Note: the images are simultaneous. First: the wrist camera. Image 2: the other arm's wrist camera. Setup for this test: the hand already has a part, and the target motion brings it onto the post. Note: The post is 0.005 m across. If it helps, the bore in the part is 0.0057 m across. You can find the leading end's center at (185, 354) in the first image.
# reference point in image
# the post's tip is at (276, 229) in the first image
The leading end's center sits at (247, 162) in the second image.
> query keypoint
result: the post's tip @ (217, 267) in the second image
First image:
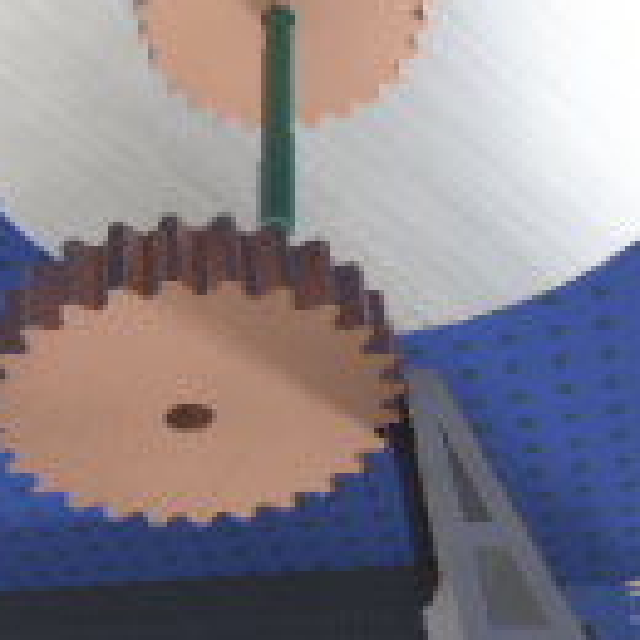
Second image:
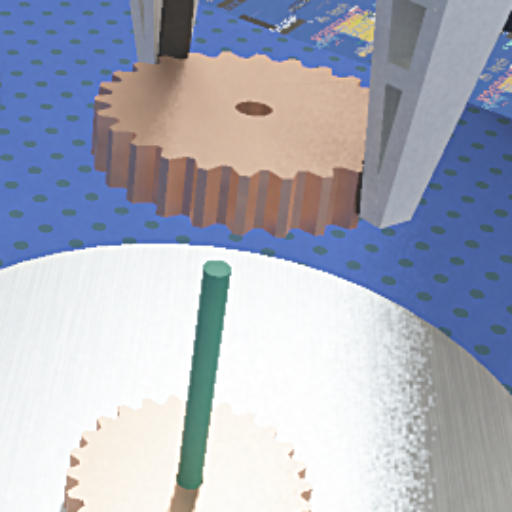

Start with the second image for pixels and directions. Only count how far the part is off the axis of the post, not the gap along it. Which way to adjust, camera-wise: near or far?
Far.

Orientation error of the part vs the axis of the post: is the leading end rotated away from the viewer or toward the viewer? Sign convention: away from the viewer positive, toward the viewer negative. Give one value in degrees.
-7

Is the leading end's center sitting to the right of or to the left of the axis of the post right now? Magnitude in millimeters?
right, 2.6 mm
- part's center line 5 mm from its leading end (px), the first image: (187, 388)
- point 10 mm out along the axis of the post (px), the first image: (276, 280)
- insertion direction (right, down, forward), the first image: [0.10, -0.72, 0.69]
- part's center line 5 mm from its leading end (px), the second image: (251, 133)
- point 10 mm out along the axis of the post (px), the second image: (223, 220)
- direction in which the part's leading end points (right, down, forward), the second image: [-0.07, 0.90, 0.43]
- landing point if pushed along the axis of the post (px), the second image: (226, 314)
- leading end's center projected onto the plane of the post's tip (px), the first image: (197, 188)

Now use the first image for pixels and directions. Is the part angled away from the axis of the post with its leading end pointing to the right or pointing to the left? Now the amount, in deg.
left, 6 degrees
